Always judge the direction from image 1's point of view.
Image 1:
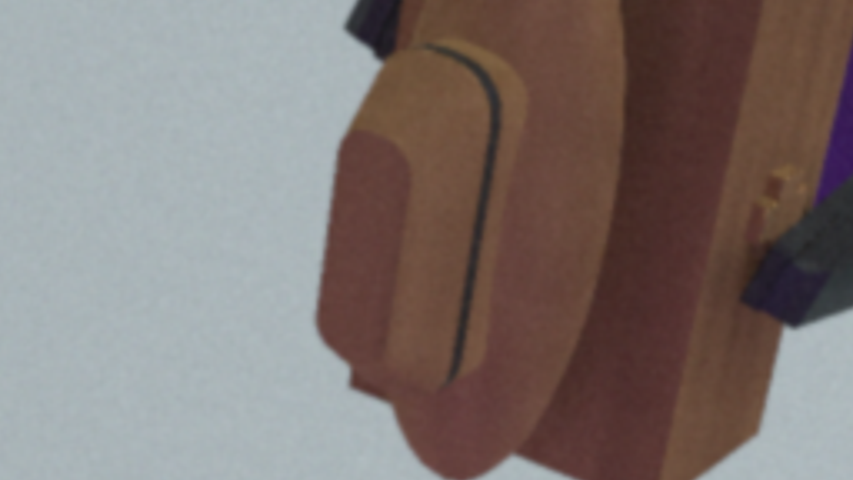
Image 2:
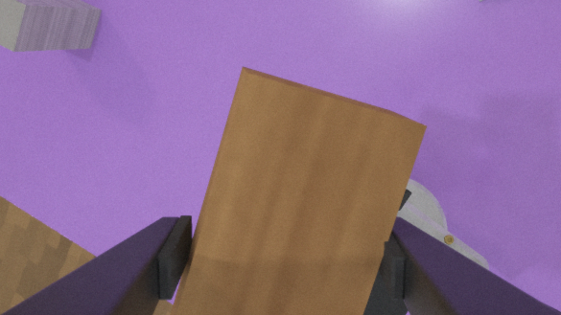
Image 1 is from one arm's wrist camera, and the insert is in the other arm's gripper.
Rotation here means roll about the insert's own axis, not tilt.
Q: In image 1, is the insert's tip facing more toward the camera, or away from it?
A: Toward

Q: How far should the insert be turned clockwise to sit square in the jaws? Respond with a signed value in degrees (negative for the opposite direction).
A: 17

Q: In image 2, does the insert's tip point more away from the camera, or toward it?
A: Away
